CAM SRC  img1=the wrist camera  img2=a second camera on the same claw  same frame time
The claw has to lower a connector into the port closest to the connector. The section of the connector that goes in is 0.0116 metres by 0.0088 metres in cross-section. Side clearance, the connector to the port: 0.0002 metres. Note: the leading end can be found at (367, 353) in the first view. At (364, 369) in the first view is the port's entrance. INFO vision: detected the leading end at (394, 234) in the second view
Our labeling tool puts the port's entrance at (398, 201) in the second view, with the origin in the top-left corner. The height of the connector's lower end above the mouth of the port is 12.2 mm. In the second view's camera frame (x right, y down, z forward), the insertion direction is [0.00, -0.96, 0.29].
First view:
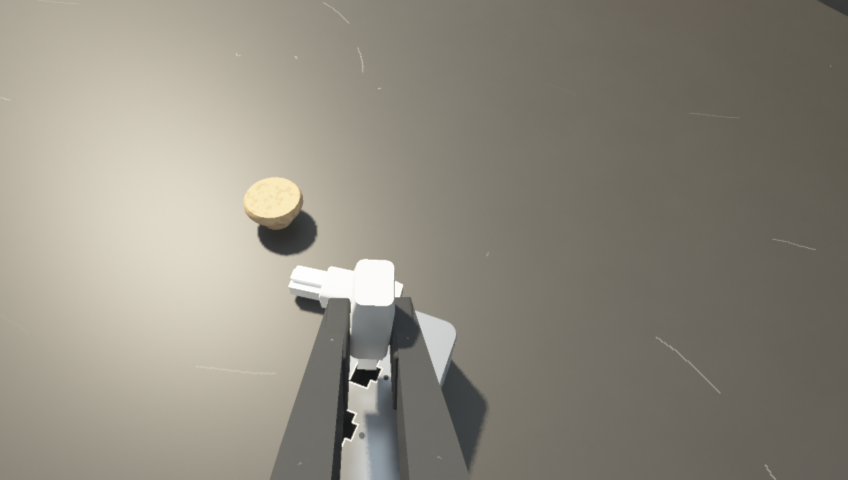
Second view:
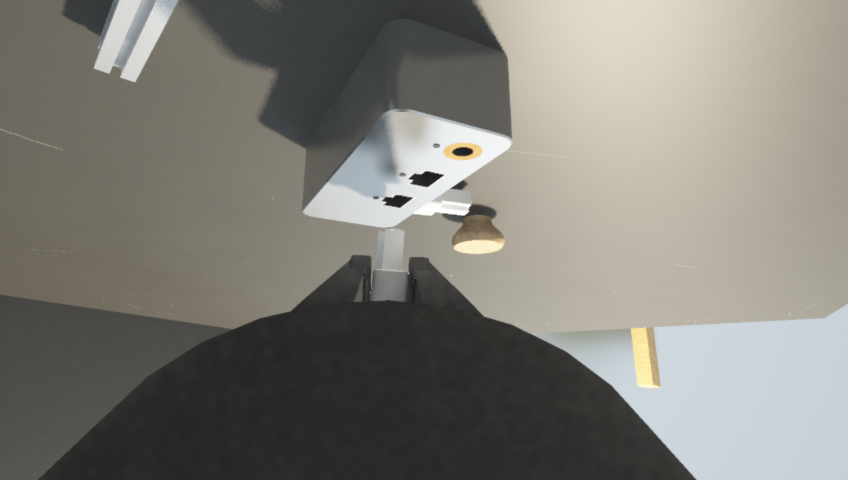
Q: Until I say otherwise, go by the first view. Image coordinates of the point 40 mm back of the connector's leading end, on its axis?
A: (373, 299)
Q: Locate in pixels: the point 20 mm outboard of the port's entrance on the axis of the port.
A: (363, 346)
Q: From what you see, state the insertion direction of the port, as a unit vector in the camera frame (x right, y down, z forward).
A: [-0.07, 0.60, 0.80]
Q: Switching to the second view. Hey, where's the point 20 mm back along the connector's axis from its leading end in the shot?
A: (389, 289)
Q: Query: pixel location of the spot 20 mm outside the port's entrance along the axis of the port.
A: (397, 255)
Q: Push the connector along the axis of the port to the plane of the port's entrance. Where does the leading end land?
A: (394, 202)
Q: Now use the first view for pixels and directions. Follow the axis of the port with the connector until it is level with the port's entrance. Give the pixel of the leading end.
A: (368, 367)
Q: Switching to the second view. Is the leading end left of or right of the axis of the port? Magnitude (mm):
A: left, 1.2 mm
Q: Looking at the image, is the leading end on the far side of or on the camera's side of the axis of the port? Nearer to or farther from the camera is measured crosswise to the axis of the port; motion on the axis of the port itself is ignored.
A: far side
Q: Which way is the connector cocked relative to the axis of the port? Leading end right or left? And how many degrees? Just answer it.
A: right, 3.5°
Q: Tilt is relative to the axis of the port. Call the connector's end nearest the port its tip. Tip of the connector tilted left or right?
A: Right
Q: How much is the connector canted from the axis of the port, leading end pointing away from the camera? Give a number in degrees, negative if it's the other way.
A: +1.4
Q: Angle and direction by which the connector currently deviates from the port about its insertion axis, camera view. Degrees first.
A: 21.1° counterclockwise
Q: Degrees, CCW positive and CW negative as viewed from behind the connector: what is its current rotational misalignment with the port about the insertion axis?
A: 21.1°
